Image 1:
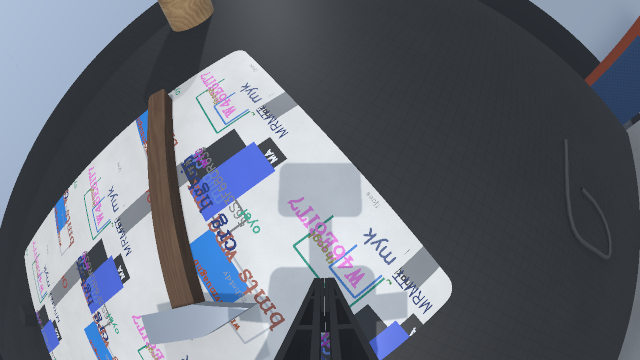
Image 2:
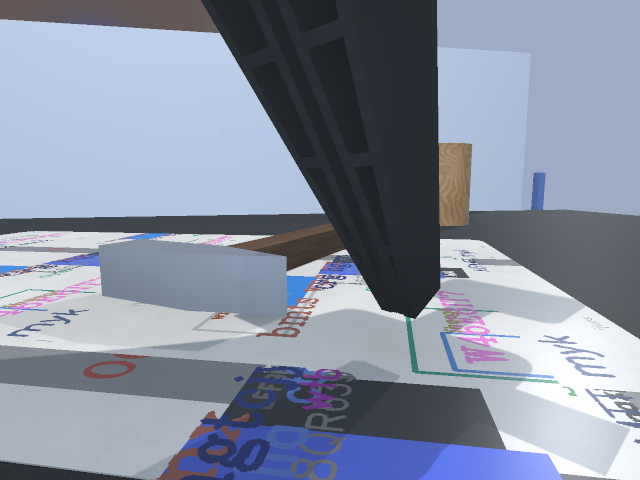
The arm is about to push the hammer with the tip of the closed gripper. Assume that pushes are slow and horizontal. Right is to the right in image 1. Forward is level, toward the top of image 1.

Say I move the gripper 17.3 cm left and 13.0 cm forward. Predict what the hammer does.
It slides, and turns counterclockwise by about 15° (seen from above).

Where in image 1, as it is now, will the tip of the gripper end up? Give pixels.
[139, 118]
